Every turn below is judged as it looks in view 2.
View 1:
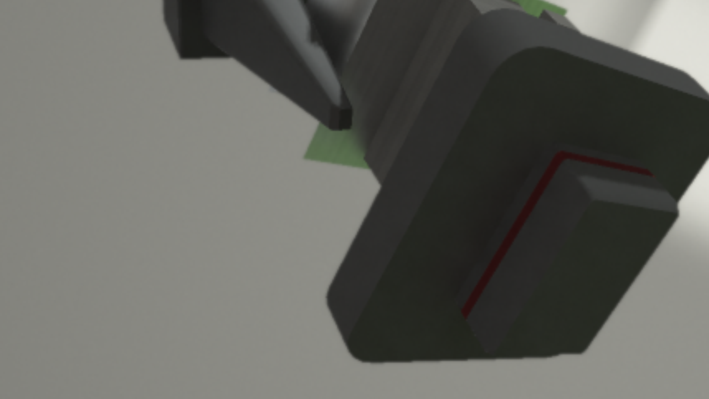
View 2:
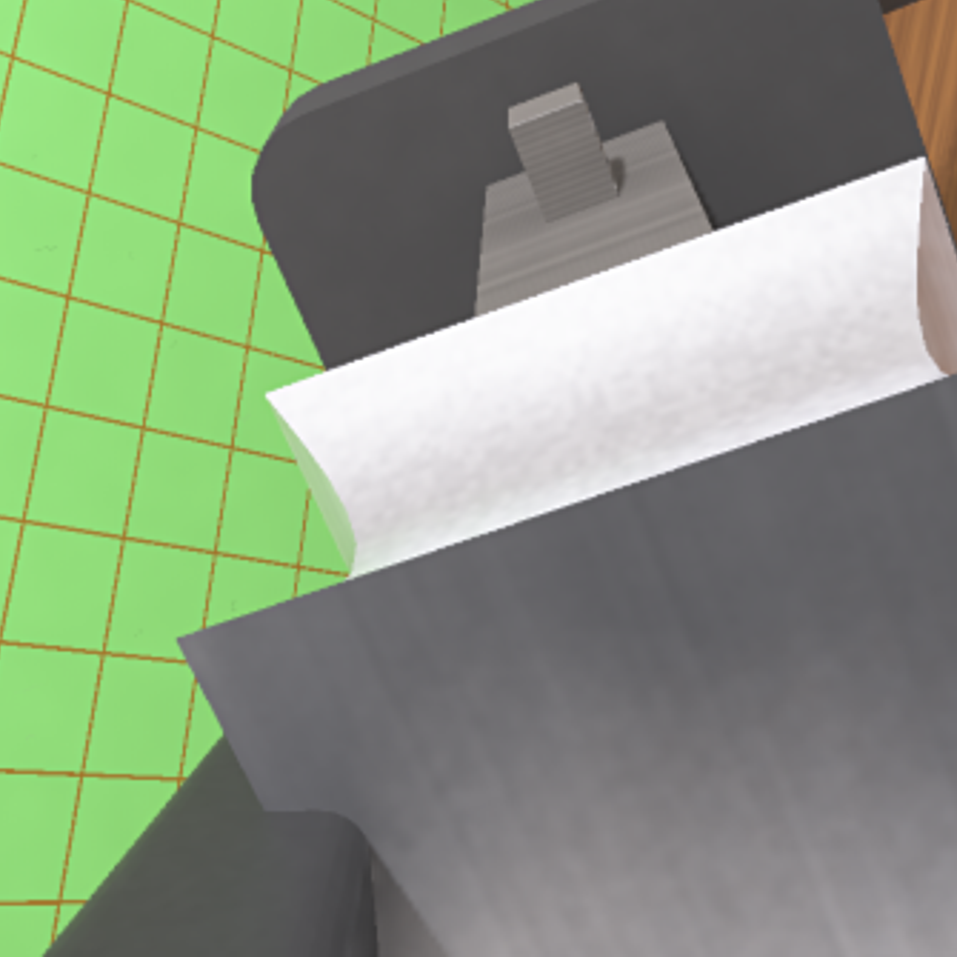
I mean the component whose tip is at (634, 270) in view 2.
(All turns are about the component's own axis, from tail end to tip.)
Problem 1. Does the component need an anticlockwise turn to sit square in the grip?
No
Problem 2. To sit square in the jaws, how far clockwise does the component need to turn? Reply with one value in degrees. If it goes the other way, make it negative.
18
